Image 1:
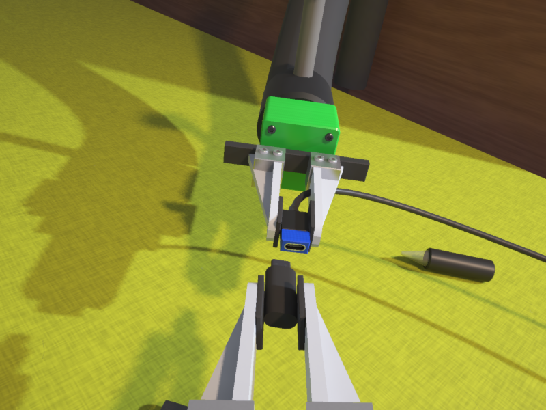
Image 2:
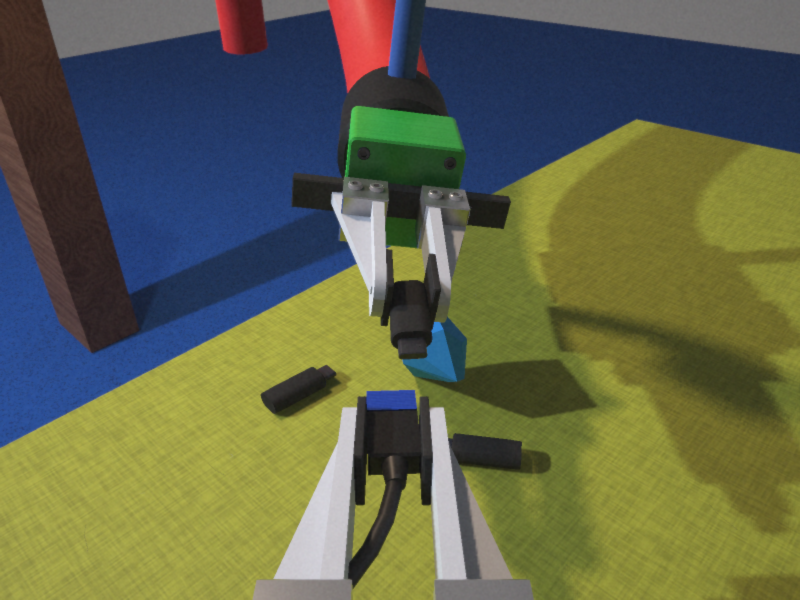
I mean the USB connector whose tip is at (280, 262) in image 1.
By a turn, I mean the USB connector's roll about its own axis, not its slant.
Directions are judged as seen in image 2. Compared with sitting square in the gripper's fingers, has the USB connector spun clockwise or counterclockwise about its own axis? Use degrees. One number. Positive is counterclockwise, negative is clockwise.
11

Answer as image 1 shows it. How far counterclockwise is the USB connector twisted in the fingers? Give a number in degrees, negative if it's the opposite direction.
-11
